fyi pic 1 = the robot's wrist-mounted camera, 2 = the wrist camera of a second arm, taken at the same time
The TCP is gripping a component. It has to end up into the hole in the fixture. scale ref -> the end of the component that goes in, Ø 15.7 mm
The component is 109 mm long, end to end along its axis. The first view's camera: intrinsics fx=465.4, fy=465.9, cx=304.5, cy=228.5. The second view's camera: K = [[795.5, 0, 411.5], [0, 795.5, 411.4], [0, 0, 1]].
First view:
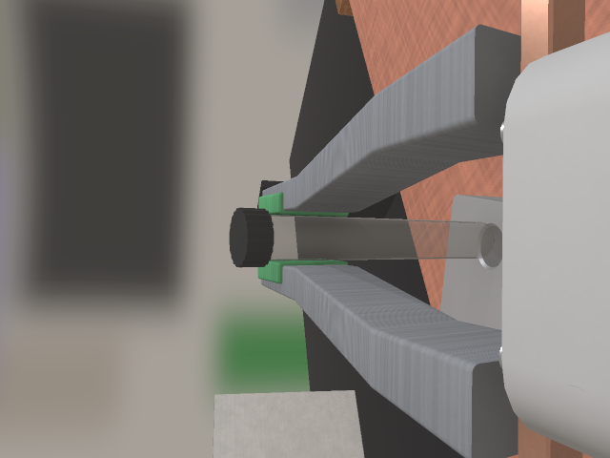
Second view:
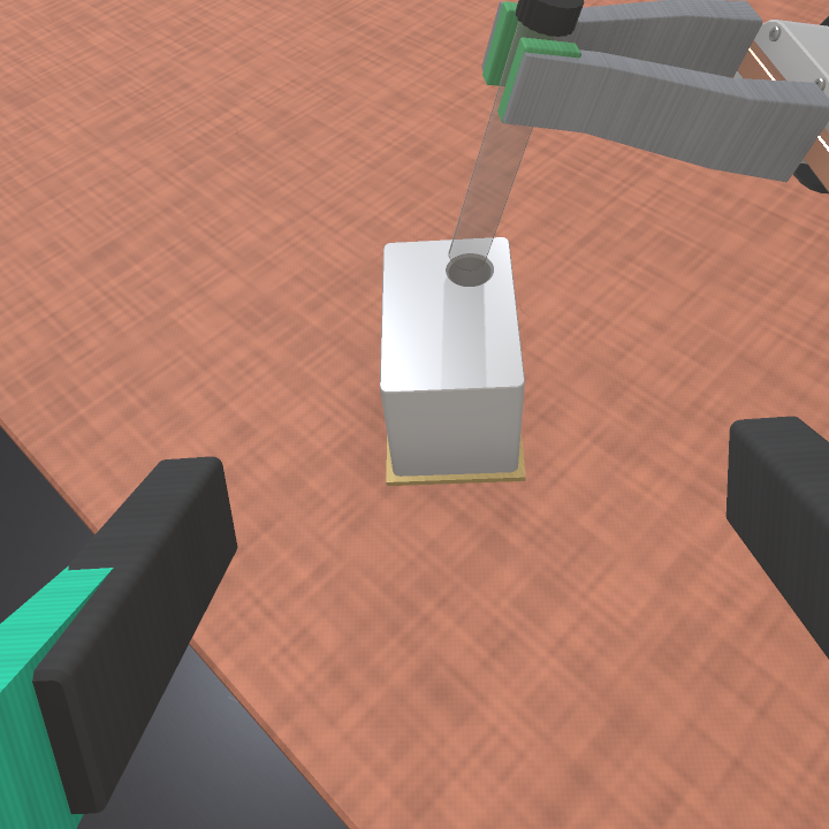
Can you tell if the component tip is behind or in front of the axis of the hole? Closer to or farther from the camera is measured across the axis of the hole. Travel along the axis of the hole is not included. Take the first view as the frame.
behind
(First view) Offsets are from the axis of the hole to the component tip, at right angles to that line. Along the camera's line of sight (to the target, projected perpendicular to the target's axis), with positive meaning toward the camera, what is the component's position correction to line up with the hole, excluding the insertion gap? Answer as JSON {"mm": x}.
{"mm": 0.9}
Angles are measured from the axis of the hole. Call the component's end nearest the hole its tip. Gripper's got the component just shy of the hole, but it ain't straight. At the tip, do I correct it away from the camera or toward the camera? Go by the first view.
Toward
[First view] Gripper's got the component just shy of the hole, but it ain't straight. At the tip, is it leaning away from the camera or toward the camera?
Away
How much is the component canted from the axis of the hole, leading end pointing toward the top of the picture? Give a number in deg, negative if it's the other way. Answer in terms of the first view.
1
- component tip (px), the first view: [480, 240]
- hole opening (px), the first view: [489, 246]
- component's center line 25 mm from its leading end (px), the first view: [436, 239]
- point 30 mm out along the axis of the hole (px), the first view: [425, 244]
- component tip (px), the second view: [466, 259]
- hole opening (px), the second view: [469, 269]
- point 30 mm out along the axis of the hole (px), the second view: [469, 212]
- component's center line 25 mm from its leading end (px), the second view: [482, 210]
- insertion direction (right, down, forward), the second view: [0.06, 0.60, 0.80]
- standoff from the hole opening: 3.8 mm
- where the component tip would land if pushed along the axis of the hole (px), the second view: [466, 265]
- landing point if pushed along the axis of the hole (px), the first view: [488, 240]
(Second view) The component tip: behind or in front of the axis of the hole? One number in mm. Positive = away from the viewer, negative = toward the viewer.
2.4
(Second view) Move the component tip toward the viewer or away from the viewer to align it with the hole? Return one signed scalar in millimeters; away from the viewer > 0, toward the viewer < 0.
-2.4
